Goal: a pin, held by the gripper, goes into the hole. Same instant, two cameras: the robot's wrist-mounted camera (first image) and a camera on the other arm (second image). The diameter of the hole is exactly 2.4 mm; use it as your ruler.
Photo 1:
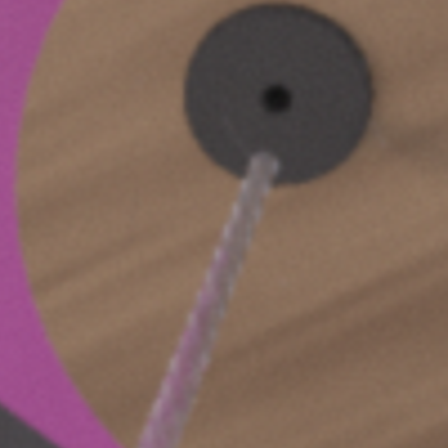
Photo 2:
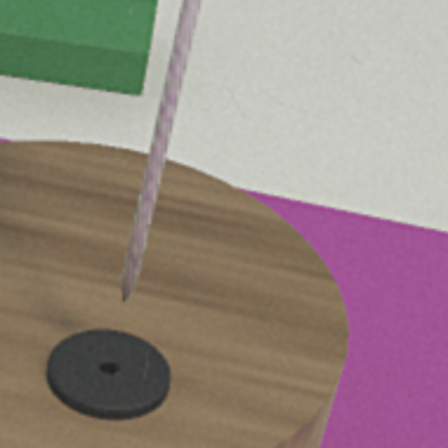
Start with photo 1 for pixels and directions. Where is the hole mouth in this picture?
(277, 100)

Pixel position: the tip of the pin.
(269, 152)

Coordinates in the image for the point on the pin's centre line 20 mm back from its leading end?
(229, 256)

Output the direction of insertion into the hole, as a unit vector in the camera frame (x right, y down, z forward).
[0.00, -0.28, 0.96]

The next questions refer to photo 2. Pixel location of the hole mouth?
(109, 366)

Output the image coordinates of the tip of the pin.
(124, 301)

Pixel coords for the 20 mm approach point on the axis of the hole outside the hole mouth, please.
(132, 229)

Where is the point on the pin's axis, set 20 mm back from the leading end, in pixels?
(155, 161)

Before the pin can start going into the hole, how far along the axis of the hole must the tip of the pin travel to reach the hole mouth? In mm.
9.6 mm

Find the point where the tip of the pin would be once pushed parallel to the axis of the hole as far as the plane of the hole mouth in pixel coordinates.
(113, 364)

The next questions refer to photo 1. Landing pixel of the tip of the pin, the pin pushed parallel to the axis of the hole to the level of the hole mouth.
(276, 108)

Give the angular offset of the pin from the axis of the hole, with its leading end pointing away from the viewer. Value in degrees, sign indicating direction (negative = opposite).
1

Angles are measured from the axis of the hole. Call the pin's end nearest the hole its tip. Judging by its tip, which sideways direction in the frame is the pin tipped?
Right

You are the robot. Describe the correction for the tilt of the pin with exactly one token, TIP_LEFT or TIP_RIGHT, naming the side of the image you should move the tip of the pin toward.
TIP_LEFT
